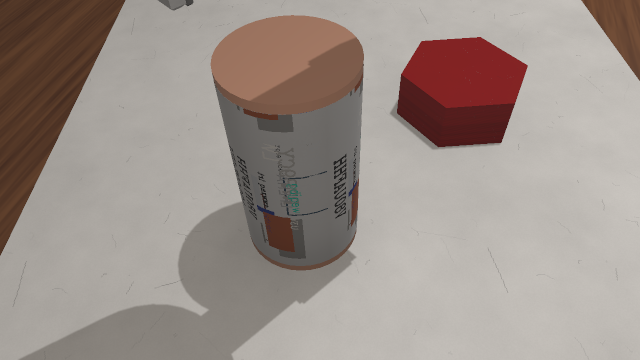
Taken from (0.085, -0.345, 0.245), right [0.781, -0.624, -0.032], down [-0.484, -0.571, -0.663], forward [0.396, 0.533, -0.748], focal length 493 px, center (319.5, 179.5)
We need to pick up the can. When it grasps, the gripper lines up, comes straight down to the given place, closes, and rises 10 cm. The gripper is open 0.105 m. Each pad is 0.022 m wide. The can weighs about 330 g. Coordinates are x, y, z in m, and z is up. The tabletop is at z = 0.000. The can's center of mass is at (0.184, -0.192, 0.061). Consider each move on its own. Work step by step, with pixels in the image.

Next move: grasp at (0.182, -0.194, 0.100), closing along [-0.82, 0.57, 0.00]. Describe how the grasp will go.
Open fingertips: (175, 107) and (401, 92)
Their height above the table: 0.100 m
Way in: clear.
The fingers overlap it by 0.022 m from their tips.
Width at the pads: 0.065 m
Once gripped, the pads press on it head-on.
Weight: about 330 g
Center of mass: (296, 154), 0.002 m horizontally from the middle of where it's gripped
The pads can hold that.
Answer: It's held firmly, and lifts cleanly.

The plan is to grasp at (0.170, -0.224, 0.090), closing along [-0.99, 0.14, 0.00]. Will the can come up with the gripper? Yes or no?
Open fingertips: (197, 212) and (408, 119)
Their height above the table: 0.090 m
Way in: clear.
The fingers overlap it by 0.032 m from their tips.
They meet a corner or a slope.
That's too steep for friction to hold.
Answer: No

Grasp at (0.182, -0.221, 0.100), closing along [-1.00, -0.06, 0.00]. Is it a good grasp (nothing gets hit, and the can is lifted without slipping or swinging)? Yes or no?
Open fingertips: (226, 194) and (407, 77)
Their height above the table: 0.100 m
Way in: clear.
The fingers overlap it by 0.022 m from their tips.
They meet a corner or a slope.
That's too steep for friction to hold.
Answer: No

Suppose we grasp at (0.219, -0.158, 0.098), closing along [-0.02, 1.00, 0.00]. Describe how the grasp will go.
Open fingertips: (249, 3) and (375, 85)
Their height above the table: 0.098 m
Way in: a finger hits the can at (363, 52).
Answer: A finger hits the can on the way in.

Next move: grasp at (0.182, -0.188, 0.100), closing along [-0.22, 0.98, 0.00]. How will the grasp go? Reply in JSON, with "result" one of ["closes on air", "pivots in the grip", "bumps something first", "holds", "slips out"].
Open fingertips: (206, 53) and (375, 138)
Their height above the table: 0.100 m
Way in: clear.
The fingers overlap it by 0.022 m from their tips.
Width at the pads: 0.065 m
Once gripped, the pads press on it head-on.
Weight: about 330 g
Center of mass: (296, 154), 0.001 m horizontally from the middle of where it's gripped
The pads can hold that.
Answer: {"result": "holds"}

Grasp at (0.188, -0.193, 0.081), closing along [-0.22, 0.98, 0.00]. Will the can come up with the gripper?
Open fingertips: (227, 83) and (389, 169)
Their height above the table: 0.081 m
Way in: clear.
The fingers overlap it by 0.041 m from their tips.
Width at the pads: 0.065 m
Once gripped, the pads press on it head-on.
Weight: about 330 g
Center of mass: (296, 154), 0.004 m horizontally from the middle of where it's gripped
The pads can hold that.
Answer: Yes
